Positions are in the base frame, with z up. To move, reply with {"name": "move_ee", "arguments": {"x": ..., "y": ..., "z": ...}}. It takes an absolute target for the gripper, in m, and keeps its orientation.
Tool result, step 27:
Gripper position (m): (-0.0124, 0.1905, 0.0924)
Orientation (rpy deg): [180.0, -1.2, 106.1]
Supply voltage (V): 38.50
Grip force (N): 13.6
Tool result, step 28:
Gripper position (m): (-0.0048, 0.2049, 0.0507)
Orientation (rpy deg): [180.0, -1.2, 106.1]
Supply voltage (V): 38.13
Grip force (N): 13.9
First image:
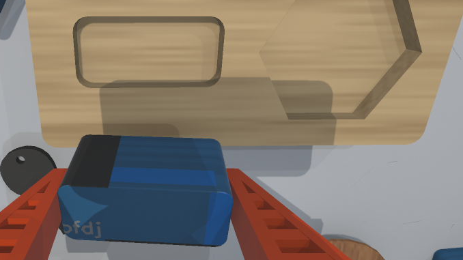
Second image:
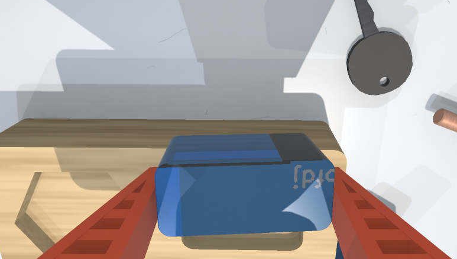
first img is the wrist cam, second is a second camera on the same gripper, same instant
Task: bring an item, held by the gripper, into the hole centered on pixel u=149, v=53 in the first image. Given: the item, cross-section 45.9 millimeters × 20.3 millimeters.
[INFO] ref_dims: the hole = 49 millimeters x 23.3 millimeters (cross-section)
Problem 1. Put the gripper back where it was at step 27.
{"name": "move_ee", "arguments": {"x": -0.0124, "y": 0.1905, "z": 0.0924}}
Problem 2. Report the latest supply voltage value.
38.13 V
